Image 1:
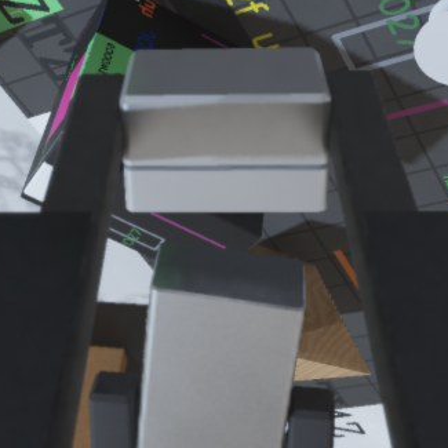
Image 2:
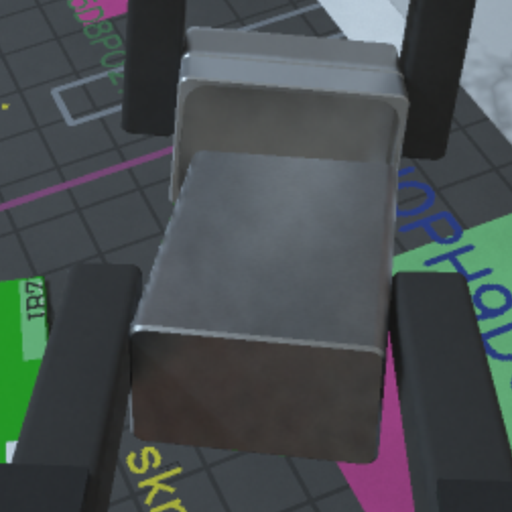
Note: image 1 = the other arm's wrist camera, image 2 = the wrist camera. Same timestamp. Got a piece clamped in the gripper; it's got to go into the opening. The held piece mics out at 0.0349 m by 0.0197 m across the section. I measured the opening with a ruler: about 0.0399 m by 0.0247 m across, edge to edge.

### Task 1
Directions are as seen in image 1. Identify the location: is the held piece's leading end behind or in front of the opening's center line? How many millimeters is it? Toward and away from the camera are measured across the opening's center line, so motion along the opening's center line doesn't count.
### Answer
1.3 mm in front
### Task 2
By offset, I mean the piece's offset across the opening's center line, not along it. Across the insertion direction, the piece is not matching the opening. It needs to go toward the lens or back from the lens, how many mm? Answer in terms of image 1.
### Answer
Back from the lens, 1.3 mm.
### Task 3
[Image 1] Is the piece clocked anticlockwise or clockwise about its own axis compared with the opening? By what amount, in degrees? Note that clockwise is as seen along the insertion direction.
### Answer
4 degrees anticlockwise
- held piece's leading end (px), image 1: (229, 272)
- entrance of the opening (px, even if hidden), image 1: (225, 180)
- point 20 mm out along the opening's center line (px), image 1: (226, 256)
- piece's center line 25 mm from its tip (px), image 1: (219, 359)
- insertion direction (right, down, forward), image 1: [-0.04, -0.93, -0.36]
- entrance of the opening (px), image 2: (286, 153)
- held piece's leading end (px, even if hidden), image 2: (292, 207)
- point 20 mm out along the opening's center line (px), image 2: (288, 204)
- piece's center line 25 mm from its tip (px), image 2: (277, 282)
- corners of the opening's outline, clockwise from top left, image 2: (184, 83), (403, 102), (383, 220), (175, 201)
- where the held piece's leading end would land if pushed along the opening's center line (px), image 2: (290, 146)
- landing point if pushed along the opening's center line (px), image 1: (228, 183)
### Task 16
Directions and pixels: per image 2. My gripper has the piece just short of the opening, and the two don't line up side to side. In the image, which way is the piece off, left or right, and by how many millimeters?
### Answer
Right, 0.7 mm
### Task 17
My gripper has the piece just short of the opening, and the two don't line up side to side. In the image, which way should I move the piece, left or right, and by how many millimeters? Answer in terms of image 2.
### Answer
Left, 0.7 mm
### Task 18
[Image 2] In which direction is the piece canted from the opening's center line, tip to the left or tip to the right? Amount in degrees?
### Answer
6 degrees right
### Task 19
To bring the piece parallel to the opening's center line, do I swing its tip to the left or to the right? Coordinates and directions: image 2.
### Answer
left
